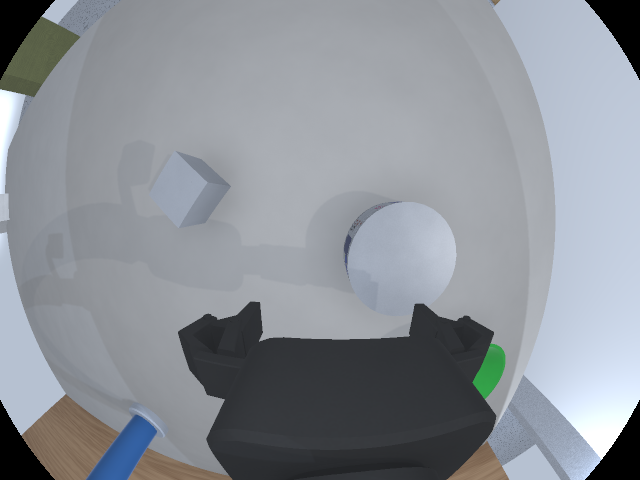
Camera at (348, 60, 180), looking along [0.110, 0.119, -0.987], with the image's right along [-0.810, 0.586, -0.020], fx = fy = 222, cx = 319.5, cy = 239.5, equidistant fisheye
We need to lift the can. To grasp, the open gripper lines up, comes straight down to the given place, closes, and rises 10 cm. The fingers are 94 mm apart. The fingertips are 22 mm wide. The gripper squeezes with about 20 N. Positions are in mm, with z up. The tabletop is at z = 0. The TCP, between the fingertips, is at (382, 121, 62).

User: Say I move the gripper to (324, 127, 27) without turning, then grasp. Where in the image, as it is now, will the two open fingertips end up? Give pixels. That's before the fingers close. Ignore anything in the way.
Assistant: (341, 259) and (456, 260)

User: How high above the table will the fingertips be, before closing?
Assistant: 27 mm

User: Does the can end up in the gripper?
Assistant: Yes.
